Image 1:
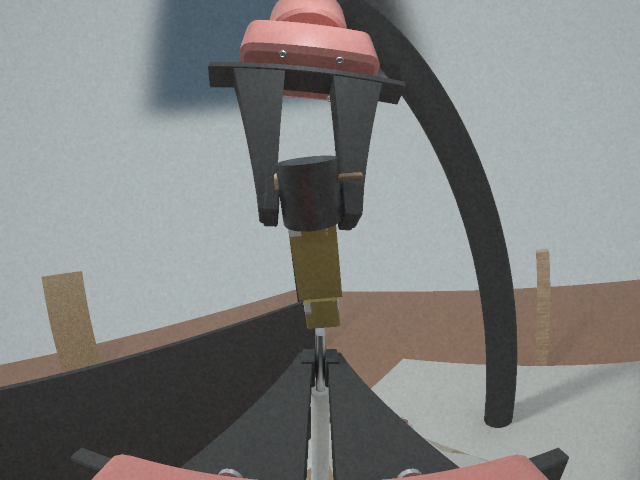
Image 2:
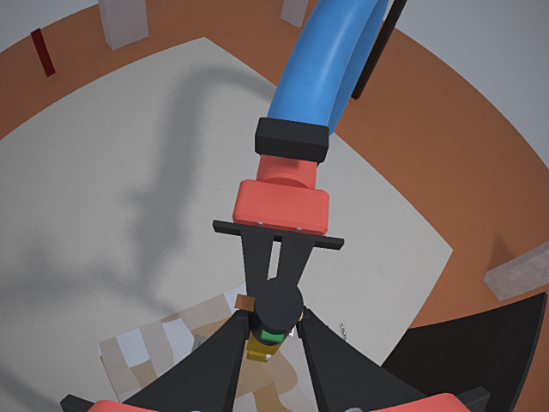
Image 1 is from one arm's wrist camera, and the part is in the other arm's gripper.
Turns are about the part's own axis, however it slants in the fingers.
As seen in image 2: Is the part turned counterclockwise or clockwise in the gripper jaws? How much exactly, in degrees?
Clockwise, 8°
